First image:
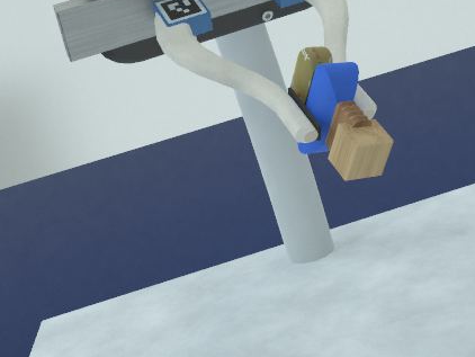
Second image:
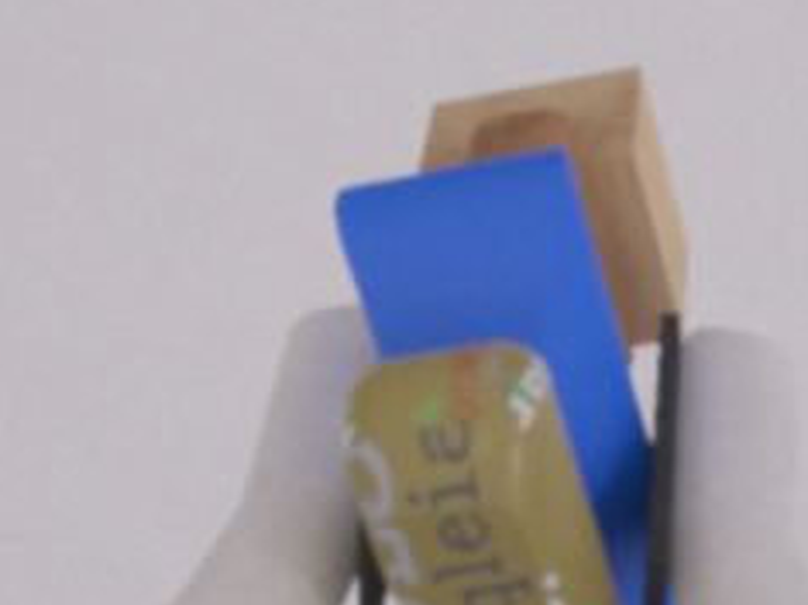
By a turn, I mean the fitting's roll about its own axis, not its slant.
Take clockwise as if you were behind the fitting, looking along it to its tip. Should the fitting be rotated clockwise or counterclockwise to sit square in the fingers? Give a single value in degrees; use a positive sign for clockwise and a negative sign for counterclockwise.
+16
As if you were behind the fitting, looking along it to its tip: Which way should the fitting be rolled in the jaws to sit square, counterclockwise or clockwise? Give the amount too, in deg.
Clockwise, 16 degrees
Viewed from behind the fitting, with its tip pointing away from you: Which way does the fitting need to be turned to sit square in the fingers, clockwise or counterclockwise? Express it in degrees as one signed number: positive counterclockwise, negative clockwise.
-16
